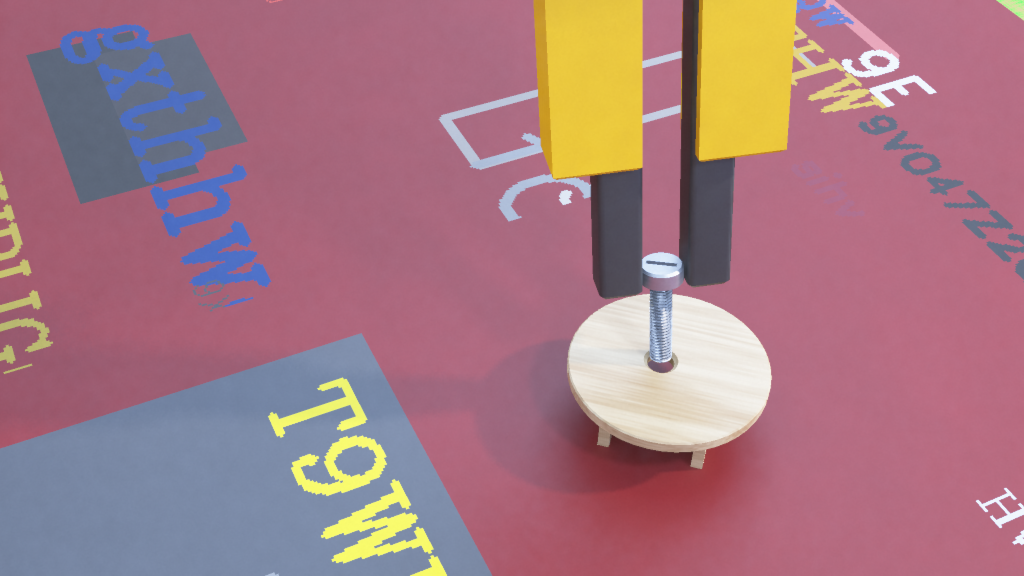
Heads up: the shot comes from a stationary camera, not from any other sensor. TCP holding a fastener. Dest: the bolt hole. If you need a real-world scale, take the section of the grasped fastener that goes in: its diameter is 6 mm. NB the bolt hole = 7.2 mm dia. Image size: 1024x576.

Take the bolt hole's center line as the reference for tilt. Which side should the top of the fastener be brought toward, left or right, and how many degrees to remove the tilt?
Right, 6°
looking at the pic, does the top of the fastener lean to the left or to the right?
left
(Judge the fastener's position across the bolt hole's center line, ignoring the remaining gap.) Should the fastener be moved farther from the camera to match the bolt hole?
No
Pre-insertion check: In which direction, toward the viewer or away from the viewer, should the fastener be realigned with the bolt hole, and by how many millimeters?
Toward the viewer, 0.7 mm
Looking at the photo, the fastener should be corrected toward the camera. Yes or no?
Yes
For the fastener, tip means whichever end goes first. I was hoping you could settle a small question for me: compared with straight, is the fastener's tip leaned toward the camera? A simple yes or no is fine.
Yes
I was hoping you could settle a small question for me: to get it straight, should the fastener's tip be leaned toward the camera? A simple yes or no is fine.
No
